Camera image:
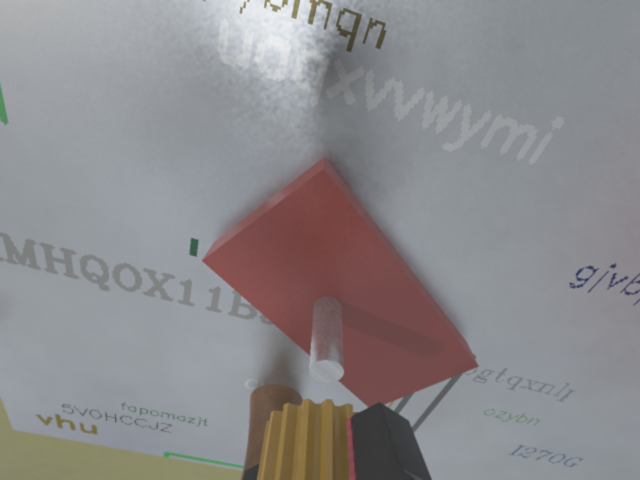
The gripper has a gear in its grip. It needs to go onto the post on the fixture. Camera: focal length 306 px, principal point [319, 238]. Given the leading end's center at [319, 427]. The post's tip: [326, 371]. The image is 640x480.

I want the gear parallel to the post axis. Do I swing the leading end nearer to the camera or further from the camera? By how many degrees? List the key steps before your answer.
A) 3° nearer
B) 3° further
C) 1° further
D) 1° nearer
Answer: Leading end at [319, 427]
10 mm back along its center line: [318, 476]
If it were straight, that would be at [318, 475]
The difference has a component of 1.3 px further from the camera
At about 2.23 px/mm, that's 1.3 / 2.23 = 0.6 mm
Its rear end leans asin(0.6 / 10) = 3° that way, so its leading end points nearer to the camera
Answer: B
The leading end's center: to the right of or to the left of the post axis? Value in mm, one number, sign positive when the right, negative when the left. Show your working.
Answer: Leading end at [319, 427], post at [326, 371]
Gap along the axis ≈ 16.6 mm
Pushed straight on, it lands at [321, 369]
Its miss has a component of 4.9 px to the left
Scale that way ≈ 3.42 px/mm
Offset = 4.9 / 3.42 = 1.4 mm
Answer: -1.4
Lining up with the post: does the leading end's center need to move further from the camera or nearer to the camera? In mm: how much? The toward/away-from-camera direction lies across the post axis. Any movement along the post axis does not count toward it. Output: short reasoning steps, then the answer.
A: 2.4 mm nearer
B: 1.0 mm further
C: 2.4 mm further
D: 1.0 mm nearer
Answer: Leading end at [319, 427], post at [326, 371]
Gap along the axis ≈ 16.6 mm
Pushed straight on, it lands at [321, 369]
Its miss has a component of 2.2 px nearer to the camera
Scale that way ≈ 2.24 px/mm
Offset = 2.2 / 2.24 = 1.0 mm
Answer: B
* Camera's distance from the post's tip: 9.8 cm
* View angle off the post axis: 53°
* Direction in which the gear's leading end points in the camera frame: [0.03, -0.55, 0.84]
